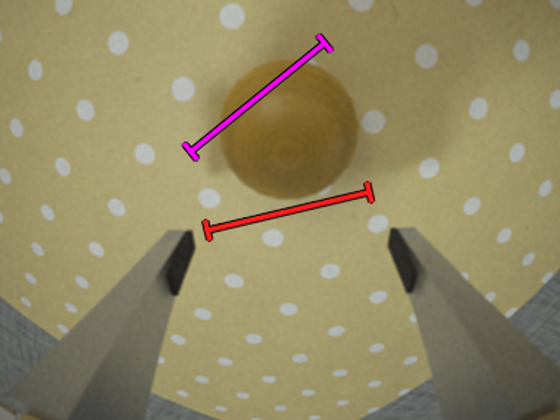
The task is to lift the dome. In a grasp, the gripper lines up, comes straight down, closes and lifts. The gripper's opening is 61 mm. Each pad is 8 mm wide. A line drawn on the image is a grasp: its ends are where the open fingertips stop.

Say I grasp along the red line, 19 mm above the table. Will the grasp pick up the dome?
No
